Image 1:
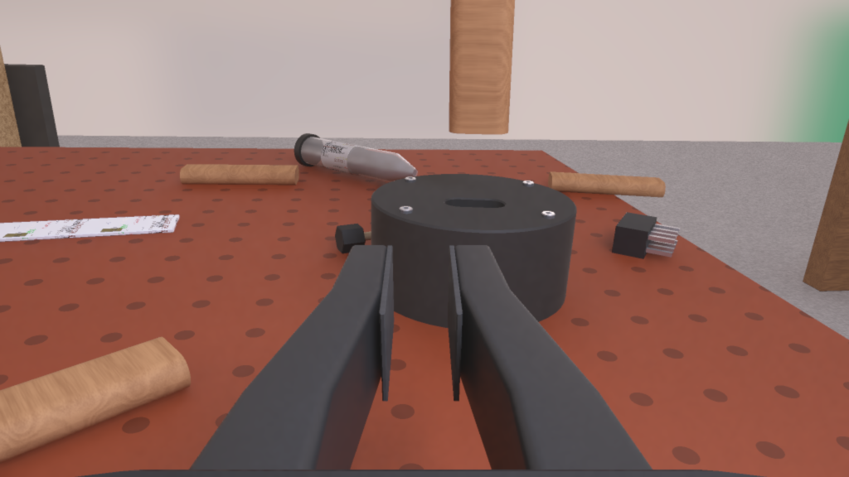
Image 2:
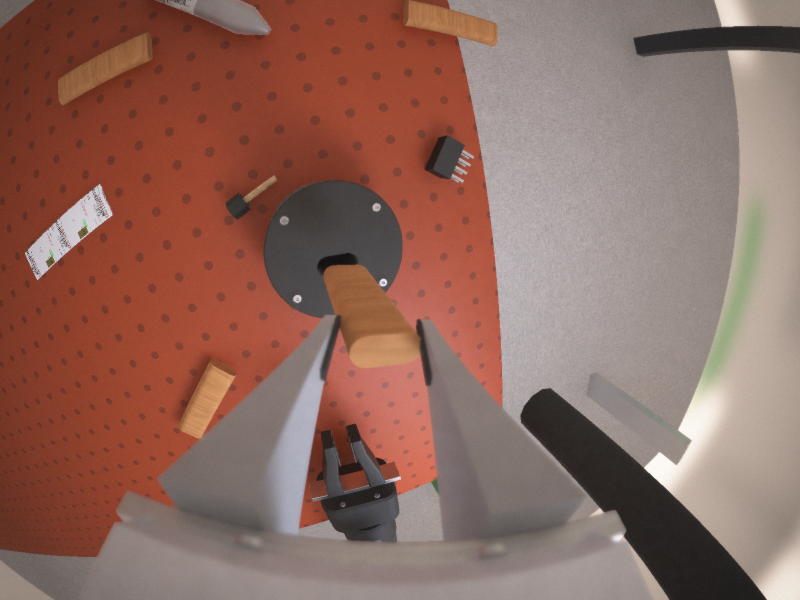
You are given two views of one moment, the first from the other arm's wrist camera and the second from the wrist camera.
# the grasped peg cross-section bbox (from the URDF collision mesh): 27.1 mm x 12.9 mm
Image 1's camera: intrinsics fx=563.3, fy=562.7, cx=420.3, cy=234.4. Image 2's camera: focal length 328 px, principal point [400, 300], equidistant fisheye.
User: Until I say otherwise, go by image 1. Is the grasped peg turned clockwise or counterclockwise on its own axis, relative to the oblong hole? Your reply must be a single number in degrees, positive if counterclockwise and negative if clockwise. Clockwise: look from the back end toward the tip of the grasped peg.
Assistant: -8
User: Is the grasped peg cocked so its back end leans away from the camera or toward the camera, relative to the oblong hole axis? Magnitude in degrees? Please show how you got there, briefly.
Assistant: If it were straight, the grasped peg would be seen about 81° from end-on
It's seen about 80° from end-on
Its back end leans 81 - 80 = 1° toward the camera, so its tip points away from the camera
Answer: toward, 1 degree
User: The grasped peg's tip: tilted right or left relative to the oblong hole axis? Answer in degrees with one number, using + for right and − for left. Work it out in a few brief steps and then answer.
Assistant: Tip at [478, 131]
50 mm back along its center line: [482, 13]
If it were straight, that would be at [485, 13]
The difference has a component of 3.9 px left
At about 2.37 px/mm, that's 3.9 / 2.37 = 1.6 mm
Its back end leans asin(1.6 / 50) = 2° that way, so its tip points right
Answer: 2
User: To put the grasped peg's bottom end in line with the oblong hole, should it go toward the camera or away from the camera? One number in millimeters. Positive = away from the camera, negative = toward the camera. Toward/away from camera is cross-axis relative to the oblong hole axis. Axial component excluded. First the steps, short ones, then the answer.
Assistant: Image 1: tip at [478, 131], oblong hole at [474, 202]
Image 2: tip at [345, 275], oblong hole at [337, 264]
Let g be the gap along the axis, d the offset away from image 1's camera, and s the offset to the right in image 1
s ≈ -0.5 mm
In image 1 it looks 32.3 mm out along the axis: 0.96 g + 0.28 d = 32.3
In image 2 it looks 7.9 mm out along the axis: 0.29 g - 0.82 d + 0.49 s = 7.9
Solving: g = 33.1 mm, d = 1.8 mm
Answer: -1.8
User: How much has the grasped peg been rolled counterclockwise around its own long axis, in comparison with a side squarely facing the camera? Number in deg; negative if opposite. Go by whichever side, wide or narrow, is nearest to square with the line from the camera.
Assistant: -3
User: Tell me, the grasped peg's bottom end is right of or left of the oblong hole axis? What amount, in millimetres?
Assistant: left, 0.5 mm
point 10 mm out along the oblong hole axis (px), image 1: [476, 182]
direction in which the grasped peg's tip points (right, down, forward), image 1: [0.00, 0.93, 0.36]
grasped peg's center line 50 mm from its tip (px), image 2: [363, 307]
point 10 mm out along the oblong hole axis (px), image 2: [340, 268]
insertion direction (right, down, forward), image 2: [-0.34, -0.34, 0.88]
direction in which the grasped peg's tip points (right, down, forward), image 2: [-0.31, -0.36, 0.88]
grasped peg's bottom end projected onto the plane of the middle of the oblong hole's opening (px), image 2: [336, 262]
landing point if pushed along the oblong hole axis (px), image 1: [473, 201]
